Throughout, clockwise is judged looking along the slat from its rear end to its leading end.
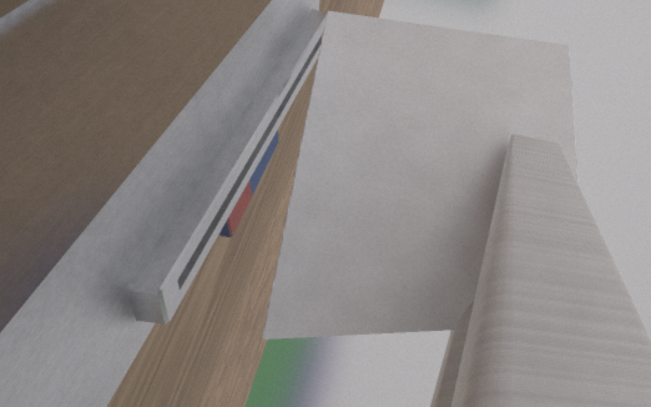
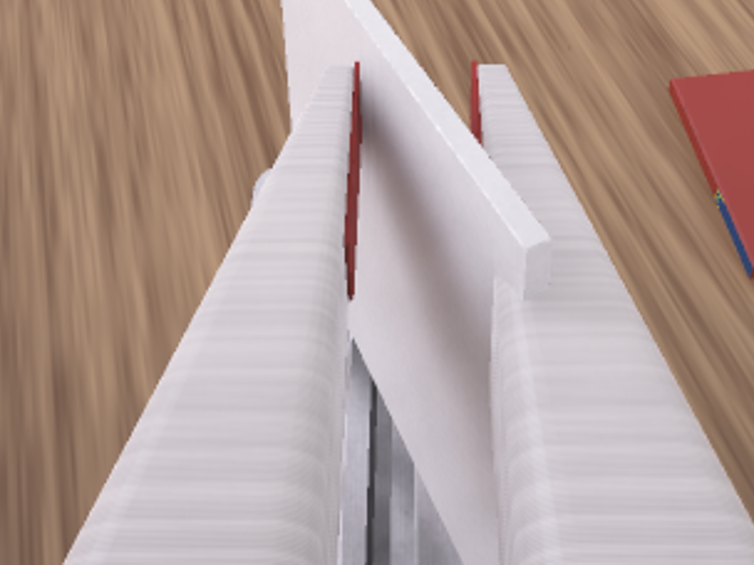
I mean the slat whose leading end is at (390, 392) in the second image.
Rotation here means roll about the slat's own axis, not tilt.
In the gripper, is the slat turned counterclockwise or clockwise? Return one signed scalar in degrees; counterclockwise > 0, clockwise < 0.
+26
